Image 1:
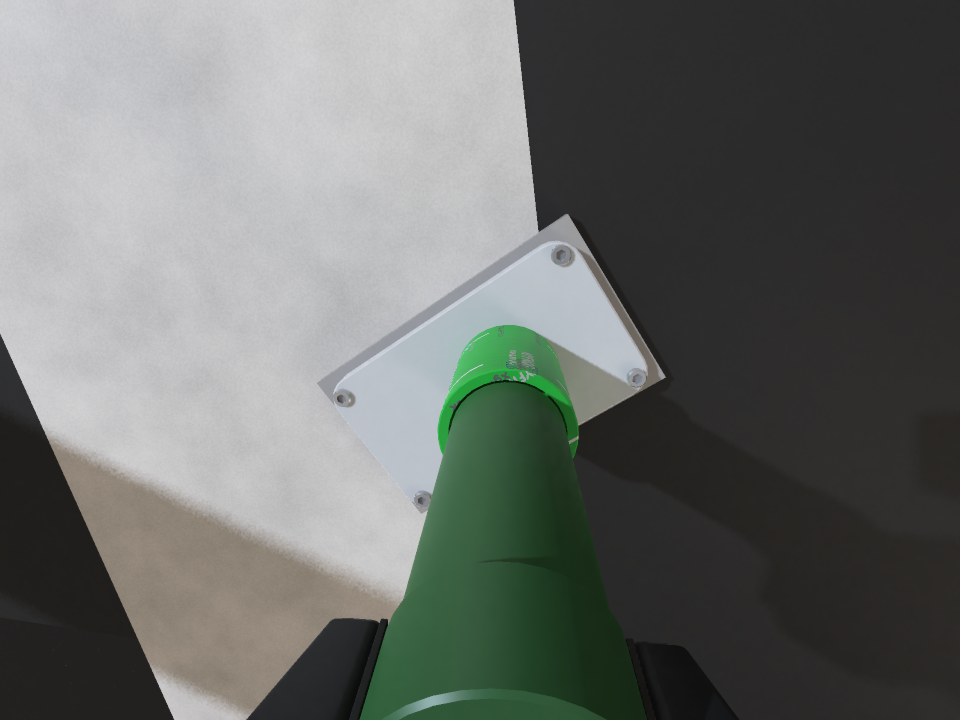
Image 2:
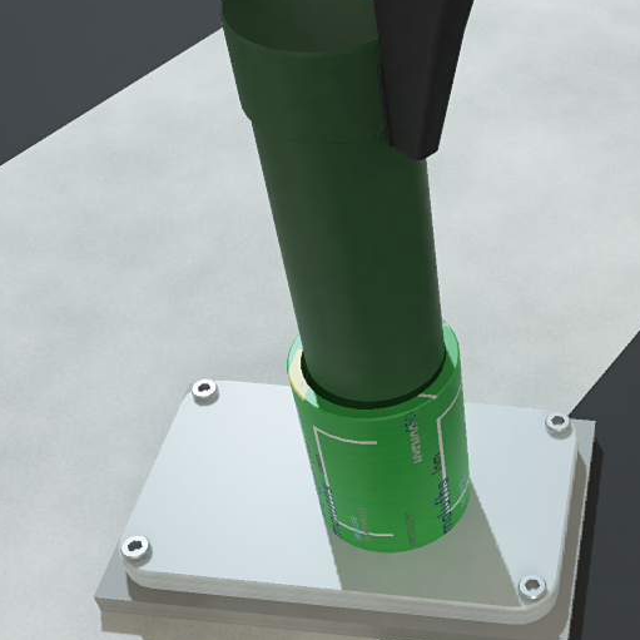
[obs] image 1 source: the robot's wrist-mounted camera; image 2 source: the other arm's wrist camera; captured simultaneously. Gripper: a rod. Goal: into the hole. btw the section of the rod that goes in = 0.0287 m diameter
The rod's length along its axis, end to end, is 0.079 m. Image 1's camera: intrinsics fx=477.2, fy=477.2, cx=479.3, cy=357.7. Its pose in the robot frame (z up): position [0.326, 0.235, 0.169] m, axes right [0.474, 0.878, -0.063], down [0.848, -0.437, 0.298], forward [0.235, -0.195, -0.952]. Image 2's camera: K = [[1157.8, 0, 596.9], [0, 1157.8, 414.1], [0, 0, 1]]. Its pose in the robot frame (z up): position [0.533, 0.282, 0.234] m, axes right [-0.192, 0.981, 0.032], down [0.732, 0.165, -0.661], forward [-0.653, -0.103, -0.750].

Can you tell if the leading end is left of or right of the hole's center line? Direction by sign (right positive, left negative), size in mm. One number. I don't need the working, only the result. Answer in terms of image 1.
0.1
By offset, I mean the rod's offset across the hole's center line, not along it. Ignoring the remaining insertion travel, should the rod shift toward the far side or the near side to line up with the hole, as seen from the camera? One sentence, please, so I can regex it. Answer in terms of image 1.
It should shift toward the far side.
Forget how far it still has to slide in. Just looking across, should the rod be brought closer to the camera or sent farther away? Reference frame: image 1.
farther away
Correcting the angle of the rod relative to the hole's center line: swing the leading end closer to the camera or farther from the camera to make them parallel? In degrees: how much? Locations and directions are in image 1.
0 deg
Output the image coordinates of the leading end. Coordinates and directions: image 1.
(507, 435)
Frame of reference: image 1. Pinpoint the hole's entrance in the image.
(507, 436)
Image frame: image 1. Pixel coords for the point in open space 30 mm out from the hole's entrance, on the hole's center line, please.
(506, 506)
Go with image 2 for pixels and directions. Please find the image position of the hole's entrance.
(373, 355)
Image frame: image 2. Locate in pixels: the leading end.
(375, 350)
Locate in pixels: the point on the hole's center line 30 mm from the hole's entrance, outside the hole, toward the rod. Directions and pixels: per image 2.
(355, 245)
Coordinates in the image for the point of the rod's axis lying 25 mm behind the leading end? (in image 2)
(360, 259)
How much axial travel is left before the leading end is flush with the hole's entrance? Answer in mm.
1.2 mm
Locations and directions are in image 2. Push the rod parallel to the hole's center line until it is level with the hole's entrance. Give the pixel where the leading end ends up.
(376, 354)
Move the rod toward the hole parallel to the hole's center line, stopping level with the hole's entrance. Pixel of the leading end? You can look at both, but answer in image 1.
(507, 433)
